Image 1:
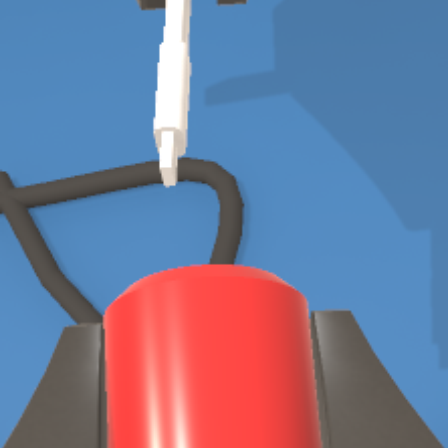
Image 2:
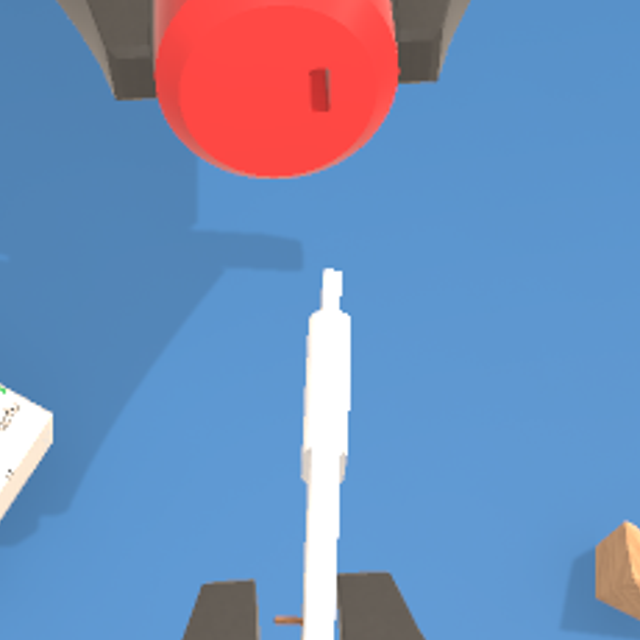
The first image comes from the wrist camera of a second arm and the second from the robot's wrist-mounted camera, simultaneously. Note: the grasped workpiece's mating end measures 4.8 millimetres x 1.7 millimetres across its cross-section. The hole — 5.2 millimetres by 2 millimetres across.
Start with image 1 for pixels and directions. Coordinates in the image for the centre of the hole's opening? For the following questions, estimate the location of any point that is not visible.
(170, 296)
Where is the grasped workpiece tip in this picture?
(167, 176)
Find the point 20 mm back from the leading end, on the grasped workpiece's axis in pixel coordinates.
(175, 61)
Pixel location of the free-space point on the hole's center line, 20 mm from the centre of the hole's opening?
(162, 154)
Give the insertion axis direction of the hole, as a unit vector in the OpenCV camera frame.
[0.06, 0.96, -0.29]
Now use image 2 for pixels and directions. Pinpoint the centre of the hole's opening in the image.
(319, 90)
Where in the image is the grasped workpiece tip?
(330, 285)
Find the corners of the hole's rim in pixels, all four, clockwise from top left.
(309, 69), (329, 68), (329, 111), (310, 112)
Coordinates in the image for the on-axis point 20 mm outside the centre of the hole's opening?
(332, 230)
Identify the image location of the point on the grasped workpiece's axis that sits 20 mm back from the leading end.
(324, 459)
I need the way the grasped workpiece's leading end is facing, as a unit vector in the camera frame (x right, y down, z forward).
[0.04, -0.92, 0.39]
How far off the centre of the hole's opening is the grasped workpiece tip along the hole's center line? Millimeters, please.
20 mm
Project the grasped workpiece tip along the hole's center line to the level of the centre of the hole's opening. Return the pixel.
(318, 146)
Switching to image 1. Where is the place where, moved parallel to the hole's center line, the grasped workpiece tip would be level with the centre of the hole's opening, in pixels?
(175, 314)
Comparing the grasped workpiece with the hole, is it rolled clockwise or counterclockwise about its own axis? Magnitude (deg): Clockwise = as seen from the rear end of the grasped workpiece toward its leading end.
4.4 degrees clockwise
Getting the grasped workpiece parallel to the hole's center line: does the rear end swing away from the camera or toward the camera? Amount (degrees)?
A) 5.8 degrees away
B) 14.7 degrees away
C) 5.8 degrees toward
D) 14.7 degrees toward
C
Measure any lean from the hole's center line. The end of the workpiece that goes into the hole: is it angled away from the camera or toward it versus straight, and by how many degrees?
Toward the camera, 5.8°
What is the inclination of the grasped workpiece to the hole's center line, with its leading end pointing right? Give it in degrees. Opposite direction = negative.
-5.9
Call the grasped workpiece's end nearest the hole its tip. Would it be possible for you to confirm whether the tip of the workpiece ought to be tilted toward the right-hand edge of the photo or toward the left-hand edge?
It ought to be tilted toward the right-hand edge.
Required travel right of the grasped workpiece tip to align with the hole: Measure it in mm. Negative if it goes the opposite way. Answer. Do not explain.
0
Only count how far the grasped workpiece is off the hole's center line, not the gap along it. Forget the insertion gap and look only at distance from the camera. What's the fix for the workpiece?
Move it toward the camera.
